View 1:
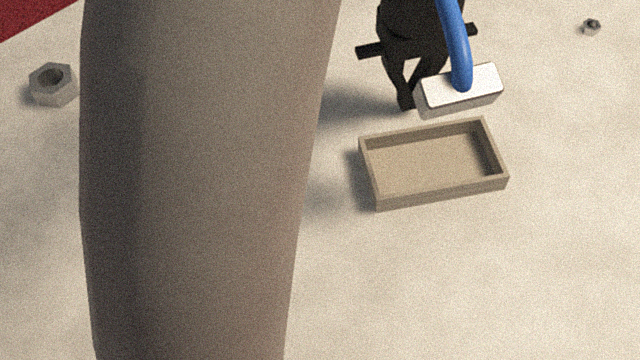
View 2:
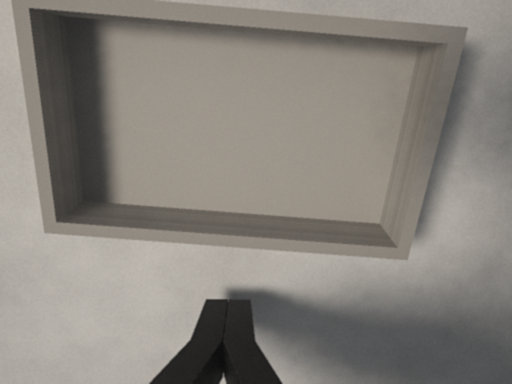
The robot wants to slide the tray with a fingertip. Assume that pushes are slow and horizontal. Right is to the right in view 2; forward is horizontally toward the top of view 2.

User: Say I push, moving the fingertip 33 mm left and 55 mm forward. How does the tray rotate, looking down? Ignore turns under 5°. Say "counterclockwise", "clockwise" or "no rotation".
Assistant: clockwise

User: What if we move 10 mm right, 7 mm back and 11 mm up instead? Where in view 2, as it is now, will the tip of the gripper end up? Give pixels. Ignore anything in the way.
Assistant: (254, 354)

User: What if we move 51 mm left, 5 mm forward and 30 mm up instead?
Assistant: (41, 371)

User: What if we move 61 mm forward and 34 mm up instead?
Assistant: (208, 195)

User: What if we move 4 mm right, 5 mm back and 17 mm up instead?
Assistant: (236, 365)
